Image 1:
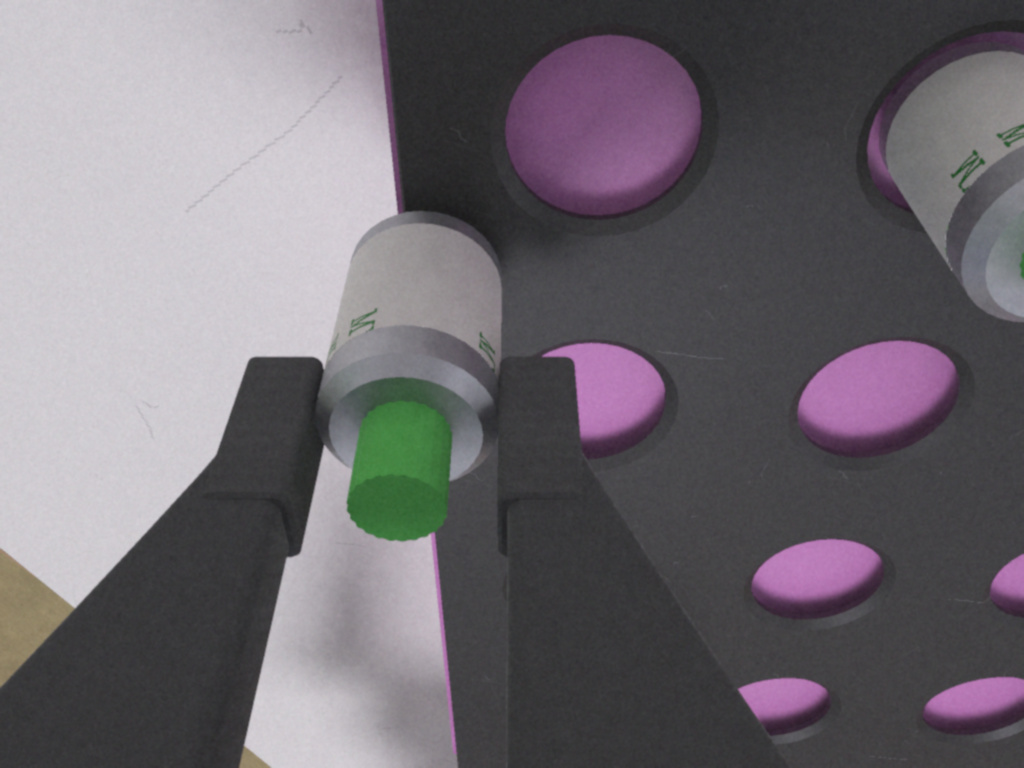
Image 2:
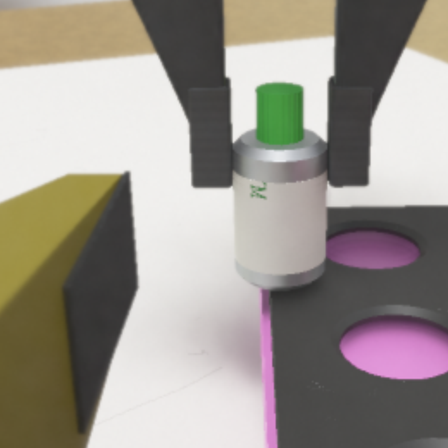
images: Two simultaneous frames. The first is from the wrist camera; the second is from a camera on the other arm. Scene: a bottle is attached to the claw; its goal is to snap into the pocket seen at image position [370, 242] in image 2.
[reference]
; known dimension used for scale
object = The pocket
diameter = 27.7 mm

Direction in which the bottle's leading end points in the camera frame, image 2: [0.00, 0.91, 0.41]
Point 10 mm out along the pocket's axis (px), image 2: [372, 209]
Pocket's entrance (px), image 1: [604, 138]
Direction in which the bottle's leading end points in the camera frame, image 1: [0.00, -0.65, 0.76]
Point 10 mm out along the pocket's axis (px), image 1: [610, 173]
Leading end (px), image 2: [280, 273]
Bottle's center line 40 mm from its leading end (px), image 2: [280, 122]
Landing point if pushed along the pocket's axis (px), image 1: [427, 264]

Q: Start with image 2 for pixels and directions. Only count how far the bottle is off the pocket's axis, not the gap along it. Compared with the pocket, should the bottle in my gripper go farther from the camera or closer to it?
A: It should go farther from the camera.

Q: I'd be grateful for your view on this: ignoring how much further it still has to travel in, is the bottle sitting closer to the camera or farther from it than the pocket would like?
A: closer
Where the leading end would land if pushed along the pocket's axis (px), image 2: [280, 278]
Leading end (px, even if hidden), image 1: [426, 270]
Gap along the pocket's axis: 1.7 mm

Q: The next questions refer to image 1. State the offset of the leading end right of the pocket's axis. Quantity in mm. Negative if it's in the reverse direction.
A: -25.9

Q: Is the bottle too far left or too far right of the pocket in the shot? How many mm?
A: Left, 25.9 mm
